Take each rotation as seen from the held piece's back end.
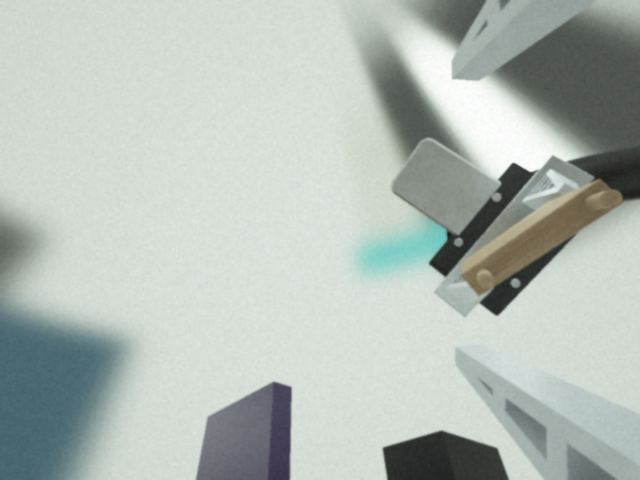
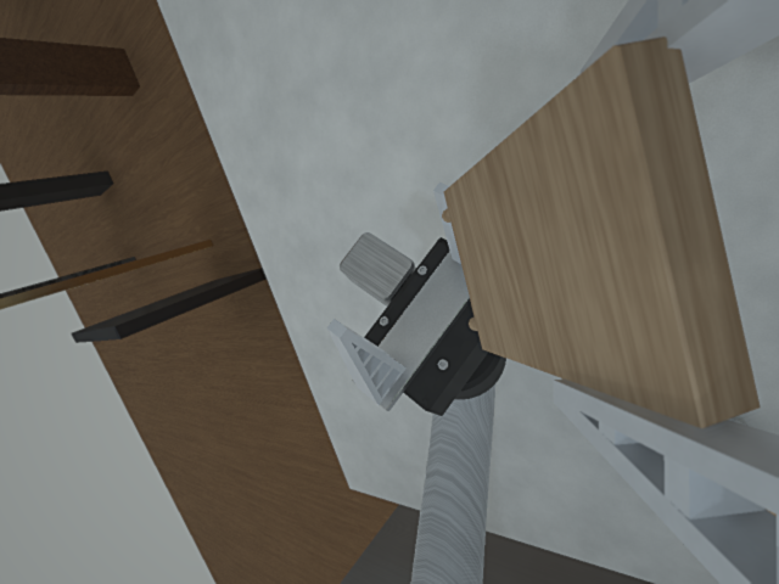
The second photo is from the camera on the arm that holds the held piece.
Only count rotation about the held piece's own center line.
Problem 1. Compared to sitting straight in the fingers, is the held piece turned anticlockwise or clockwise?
Anticlockwise

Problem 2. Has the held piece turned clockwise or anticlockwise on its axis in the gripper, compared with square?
Anticlockwise
